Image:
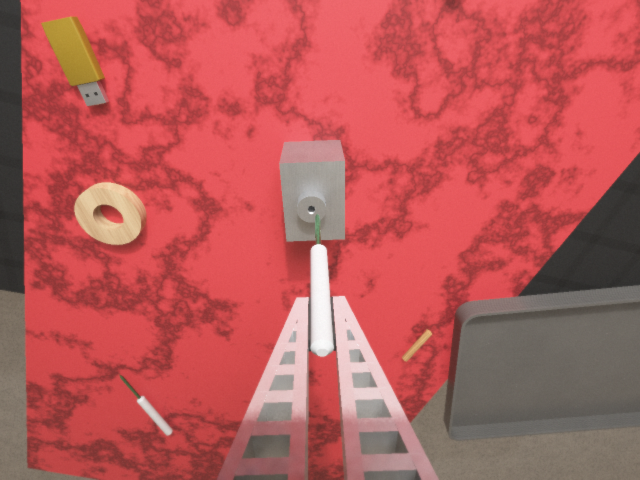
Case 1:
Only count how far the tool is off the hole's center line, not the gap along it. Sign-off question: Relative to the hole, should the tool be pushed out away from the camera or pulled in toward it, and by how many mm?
Out away from the camera, 1.6 mm
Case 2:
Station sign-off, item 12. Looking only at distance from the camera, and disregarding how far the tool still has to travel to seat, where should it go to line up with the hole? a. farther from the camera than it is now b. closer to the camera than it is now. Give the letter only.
a
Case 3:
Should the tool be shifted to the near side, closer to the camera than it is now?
No
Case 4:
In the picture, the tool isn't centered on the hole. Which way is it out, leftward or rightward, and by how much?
Rightward, 3.1 mm
